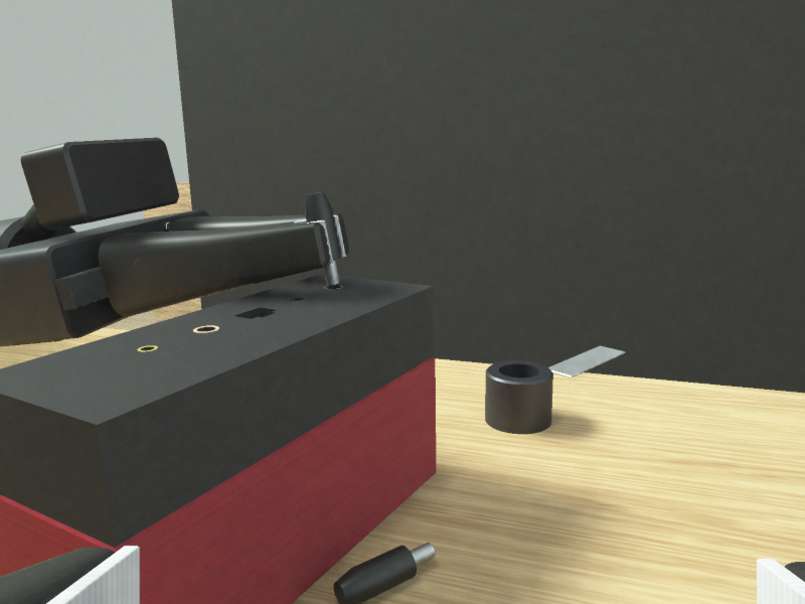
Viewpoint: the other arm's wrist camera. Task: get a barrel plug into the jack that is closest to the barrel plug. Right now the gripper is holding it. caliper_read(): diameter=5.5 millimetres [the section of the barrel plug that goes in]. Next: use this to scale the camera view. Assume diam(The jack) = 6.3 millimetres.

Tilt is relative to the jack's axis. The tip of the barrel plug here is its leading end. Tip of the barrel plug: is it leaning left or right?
Right.

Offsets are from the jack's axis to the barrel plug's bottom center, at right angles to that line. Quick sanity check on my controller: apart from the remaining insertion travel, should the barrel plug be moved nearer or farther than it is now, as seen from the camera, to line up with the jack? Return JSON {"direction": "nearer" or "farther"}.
{"direction": "farther"}
